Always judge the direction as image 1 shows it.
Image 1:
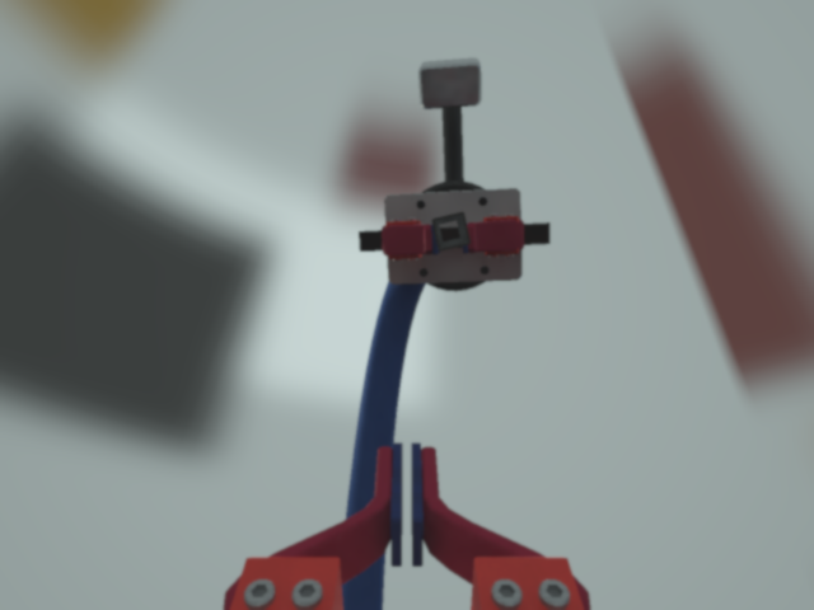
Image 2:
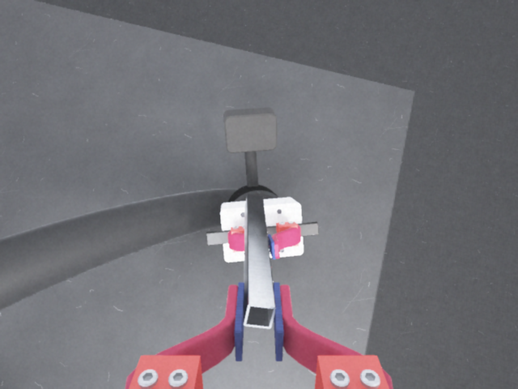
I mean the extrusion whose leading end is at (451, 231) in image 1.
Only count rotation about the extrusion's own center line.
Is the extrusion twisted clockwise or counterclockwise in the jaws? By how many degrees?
11° counterclockwise

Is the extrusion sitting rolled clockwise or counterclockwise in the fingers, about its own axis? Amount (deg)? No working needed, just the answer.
11° counterclockwise
